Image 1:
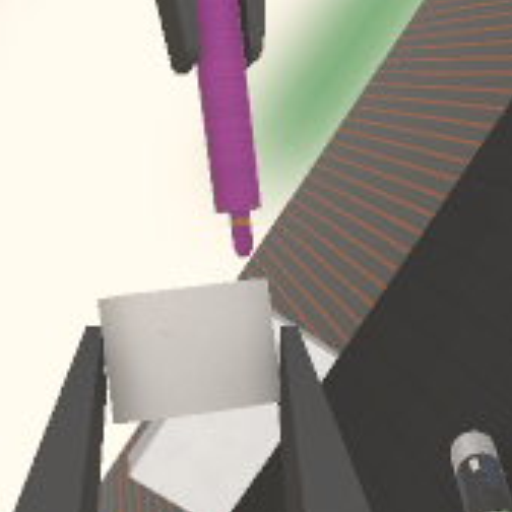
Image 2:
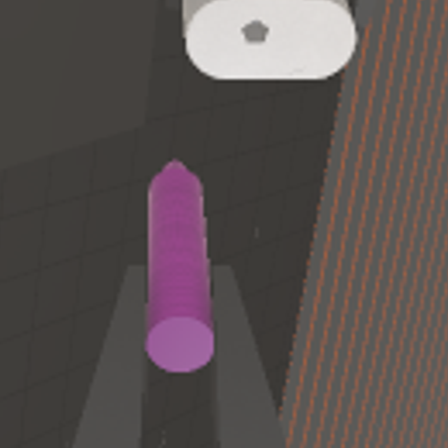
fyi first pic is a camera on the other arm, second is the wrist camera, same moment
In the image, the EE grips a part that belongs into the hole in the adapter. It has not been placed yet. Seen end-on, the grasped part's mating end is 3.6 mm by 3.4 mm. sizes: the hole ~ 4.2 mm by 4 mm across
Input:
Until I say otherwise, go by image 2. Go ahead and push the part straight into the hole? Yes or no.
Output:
No. Shift the part 14.8 mm right and 18.6 mm towards the camera. Then slide it straight in.
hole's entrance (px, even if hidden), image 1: (200, 286)
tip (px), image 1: (243, 256)
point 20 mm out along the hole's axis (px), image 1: (183, 156)
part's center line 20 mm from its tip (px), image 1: (229, 141)
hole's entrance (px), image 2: (255, 32)
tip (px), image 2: (174, 164)
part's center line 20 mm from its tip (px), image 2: (176, 235)
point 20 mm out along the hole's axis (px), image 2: (267, 91)
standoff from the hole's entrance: 4.8 mm
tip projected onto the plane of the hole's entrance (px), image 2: (173, 149)
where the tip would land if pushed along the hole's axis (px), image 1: (247, 284)
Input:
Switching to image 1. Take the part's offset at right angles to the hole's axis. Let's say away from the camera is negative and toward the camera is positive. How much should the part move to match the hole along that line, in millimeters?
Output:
+22.5 mm
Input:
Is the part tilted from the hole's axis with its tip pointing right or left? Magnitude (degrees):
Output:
0.6° left
